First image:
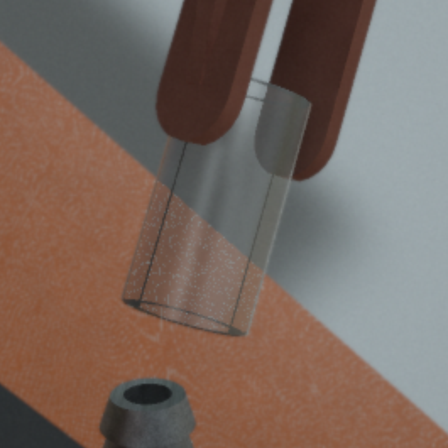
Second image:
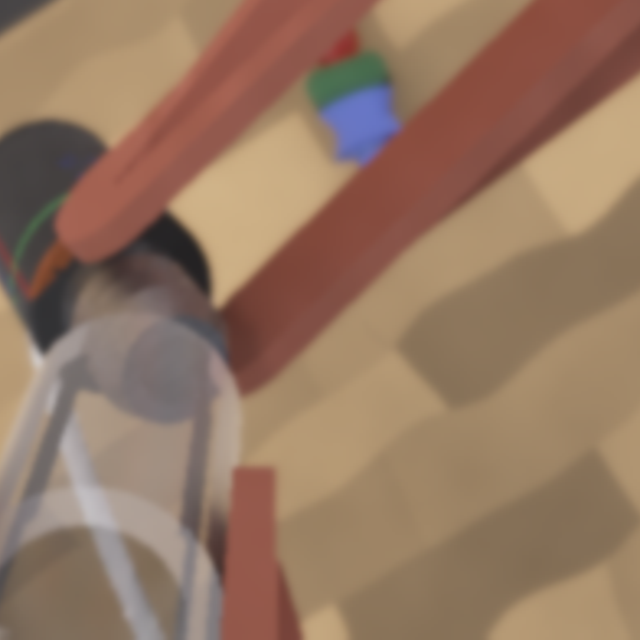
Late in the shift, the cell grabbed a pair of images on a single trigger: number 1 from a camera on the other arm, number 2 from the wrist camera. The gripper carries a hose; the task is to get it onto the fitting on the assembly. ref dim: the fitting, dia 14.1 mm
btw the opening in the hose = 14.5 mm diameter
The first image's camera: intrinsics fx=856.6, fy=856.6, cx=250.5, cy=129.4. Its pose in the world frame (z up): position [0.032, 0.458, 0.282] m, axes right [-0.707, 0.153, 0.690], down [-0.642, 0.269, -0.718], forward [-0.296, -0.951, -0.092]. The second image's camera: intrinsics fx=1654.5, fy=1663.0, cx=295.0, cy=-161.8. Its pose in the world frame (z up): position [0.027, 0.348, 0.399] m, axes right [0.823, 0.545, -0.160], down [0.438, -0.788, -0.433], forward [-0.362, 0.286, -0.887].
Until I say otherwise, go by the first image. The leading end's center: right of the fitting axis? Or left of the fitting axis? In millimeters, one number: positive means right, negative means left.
5.3
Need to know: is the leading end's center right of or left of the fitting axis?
Right
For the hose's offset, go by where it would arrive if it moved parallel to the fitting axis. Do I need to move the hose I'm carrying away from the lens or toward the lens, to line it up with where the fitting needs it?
I need to move it toward the lens.
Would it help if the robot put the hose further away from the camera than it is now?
No
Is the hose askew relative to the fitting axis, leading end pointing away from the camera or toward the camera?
Toward
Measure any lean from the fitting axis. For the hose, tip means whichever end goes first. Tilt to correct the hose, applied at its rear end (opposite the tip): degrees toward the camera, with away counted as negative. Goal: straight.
13°
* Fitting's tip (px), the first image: (147,393)
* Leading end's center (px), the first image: (184,317)
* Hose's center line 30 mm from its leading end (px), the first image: (238,127)
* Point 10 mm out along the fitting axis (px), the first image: (148,328)
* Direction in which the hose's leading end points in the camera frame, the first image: [-0.27, 0.96, -0.11]
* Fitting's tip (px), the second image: (175,370)
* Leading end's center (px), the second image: (133,418)
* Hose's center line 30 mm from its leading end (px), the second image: (95,581)
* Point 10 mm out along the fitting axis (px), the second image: (206,410)
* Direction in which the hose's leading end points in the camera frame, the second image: [-0.01, -0.05, 1.00]
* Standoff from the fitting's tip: 9.8 mm
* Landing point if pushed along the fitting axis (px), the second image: (106,377)
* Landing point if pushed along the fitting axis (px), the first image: (183,379)
